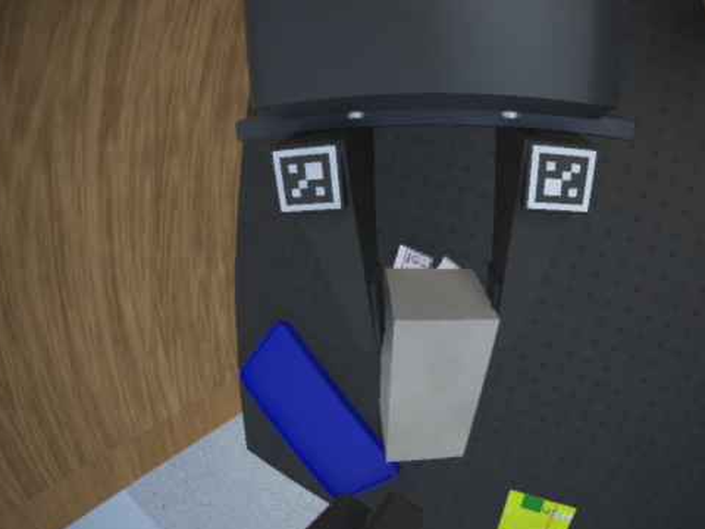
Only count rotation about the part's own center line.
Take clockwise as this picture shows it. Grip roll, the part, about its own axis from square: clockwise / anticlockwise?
Anticlockwise
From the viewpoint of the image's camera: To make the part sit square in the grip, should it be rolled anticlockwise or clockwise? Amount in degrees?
11° clockwise
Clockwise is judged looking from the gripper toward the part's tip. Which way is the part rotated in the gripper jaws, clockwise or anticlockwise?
Anticlockwise
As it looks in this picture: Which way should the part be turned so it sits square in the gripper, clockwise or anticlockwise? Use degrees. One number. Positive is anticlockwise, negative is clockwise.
-11
